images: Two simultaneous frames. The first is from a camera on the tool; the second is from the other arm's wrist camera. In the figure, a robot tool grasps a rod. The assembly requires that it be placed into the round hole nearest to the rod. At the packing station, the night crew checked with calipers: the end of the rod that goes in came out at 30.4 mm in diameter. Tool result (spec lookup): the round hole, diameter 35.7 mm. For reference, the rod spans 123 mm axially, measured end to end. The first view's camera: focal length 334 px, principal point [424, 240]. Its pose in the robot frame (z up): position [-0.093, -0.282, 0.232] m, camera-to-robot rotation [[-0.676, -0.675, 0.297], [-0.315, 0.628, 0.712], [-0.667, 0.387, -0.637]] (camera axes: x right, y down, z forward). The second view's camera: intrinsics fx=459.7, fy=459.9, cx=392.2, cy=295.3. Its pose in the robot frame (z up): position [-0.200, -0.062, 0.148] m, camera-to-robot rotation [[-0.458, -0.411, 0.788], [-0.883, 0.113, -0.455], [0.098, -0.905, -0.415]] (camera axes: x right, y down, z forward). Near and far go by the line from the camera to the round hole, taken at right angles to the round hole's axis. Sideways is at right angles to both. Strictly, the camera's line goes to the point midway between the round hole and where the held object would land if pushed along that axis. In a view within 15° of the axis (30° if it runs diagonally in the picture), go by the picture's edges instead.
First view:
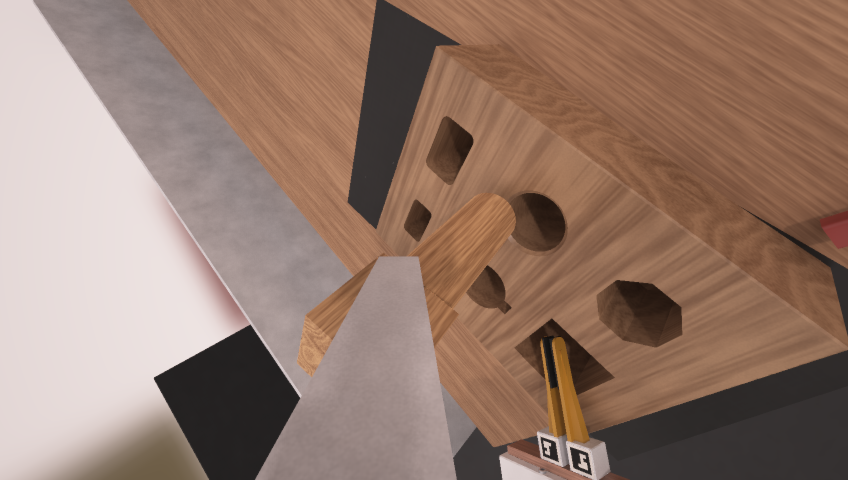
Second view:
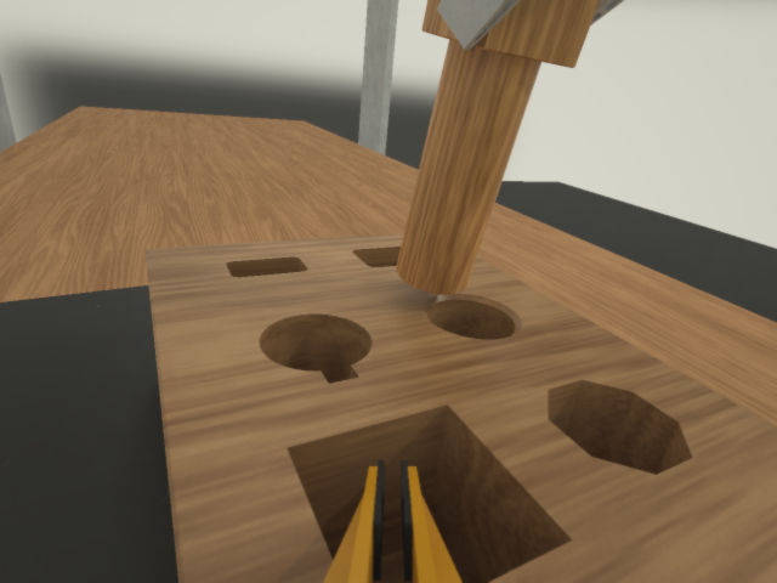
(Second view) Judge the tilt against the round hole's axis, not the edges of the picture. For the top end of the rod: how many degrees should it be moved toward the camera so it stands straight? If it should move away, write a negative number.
-6°
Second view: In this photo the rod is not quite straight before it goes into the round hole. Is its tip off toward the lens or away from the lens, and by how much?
Away from the lens, 6°
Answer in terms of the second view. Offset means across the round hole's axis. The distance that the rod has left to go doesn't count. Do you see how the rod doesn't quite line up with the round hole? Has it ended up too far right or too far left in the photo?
It's ended up too far left.
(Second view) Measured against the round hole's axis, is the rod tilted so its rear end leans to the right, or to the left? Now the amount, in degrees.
7° right
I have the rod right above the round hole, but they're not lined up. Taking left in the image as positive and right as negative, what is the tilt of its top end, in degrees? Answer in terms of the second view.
-7°
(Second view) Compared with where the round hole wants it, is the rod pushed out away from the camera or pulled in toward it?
Pushed out
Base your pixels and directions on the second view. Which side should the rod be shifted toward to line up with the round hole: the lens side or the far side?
the lens side
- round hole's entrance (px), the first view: [532, 224]
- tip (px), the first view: [490, 217]
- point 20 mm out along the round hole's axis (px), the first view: [514, 237]
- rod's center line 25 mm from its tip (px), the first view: [471, 237]
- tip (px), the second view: [431, 274]
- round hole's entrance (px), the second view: [471, 314]
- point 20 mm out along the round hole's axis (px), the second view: [480, 267]
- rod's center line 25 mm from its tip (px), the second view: [447, 219]
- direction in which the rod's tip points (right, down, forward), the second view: [-0.20, 0.83, 0.52]
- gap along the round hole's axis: 10 mm
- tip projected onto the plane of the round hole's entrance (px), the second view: [428, 296]
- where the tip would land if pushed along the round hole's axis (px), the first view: [499, 211]
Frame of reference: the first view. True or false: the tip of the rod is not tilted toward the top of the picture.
False
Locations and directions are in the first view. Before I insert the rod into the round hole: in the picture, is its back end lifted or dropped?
Dropped
